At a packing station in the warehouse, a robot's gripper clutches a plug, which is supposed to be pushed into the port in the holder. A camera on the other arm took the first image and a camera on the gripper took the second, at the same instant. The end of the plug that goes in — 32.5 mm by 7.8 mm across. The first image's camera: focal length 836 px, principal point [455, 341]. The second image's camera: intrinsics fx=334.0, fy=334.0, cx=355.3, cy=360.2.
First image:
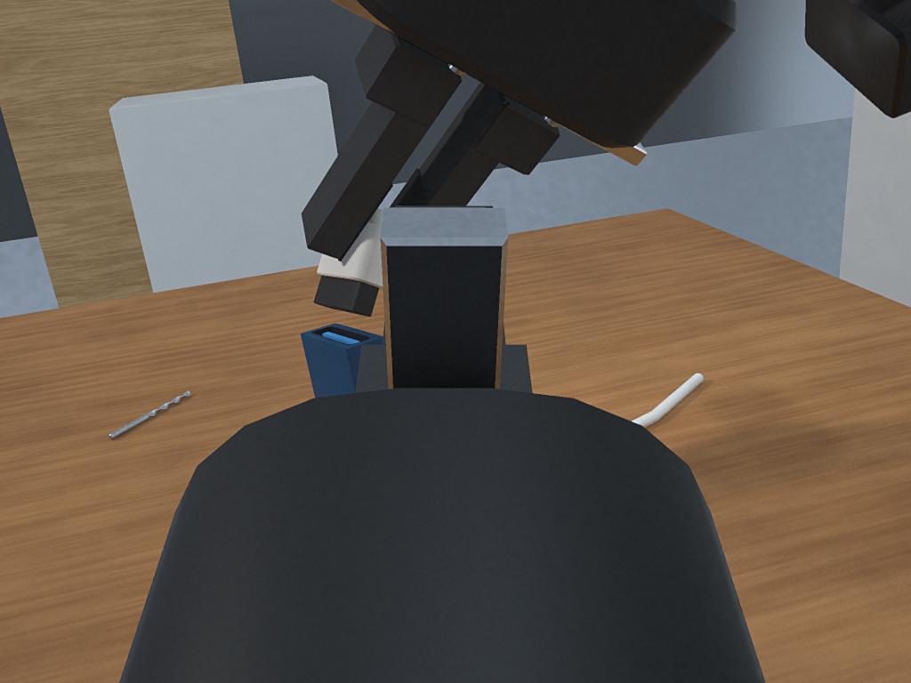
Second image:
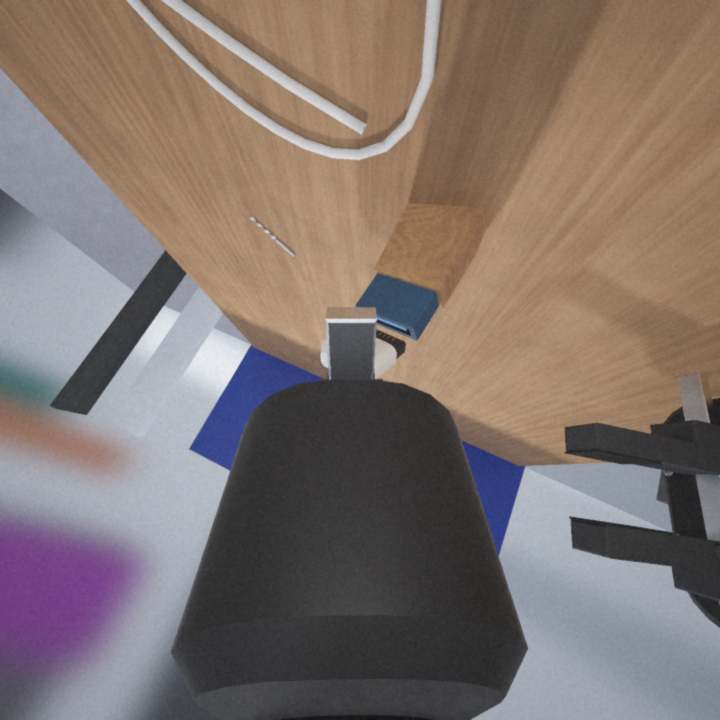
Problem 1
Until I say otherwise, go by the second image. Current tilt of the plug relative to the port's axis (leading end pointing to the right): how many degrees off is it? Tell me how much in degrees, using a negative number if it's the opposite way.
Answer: 15

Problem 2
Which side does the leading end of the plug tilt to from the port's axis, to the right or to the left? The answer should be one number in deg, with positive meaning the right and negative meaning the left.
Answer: 15

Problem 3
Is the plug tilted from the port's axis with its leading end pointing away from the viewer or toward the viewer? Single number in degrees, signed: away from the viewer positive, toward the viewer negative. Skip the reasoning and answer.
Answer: 28

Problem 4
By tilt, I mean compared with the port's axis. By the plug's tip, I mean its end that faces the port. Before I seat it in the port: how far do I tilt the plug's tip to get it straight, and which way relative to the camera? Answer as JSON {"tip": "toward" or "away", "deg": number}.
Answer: {"tip": "toward", "deg": 28}

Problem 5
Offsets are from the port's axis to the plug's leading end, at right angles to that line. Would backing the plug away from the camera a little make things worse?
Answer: No

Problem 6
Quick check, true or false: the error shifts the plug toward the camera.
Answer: True
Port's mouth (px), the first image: [340, 335]
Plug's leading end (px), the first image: [340, 309]
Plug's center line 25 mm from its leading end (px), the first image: [362, 238]
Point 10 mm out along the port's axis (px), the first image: [334, 307]
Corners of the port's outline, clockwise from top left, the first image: [310, 332], [331, 326], [372, 338], [350, 345]
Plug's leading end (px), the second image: [380, 336]
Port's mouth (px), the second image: [385, 322]
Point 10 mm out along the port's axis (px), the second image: [376, 337]
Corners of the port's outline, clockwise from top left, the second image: [360, 309], [409, 329], [412, 336], [364, 317]
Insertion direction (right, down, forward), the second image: [0.54, -0.82, 0.21]
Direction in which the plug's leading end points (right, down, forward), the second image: [0.64, -0.47, 0.61]
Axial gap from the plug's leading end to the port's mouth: 9.0 mm
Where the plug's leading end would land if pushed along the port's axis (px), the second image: [389, 323]
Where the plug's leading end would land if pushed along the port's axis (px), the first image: [346, 335]

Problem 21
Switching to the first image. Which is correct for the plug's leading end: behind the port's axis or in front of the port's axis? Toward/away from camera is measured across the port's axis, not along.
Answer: In front

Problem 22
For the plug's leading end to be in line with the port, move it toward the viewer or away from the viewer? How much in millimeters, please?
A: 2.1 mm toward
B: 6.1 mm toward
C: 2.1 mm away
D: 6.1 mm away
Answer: C

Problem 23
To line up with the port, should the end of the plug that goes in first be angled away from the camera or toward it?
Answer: away

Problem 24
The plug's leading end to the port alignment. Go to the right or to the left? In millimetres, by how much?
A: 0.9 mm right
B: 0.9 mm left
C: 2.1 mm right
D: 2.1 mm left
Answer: D

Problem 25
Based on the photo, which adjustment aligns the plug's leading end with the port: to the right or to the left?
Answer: Left
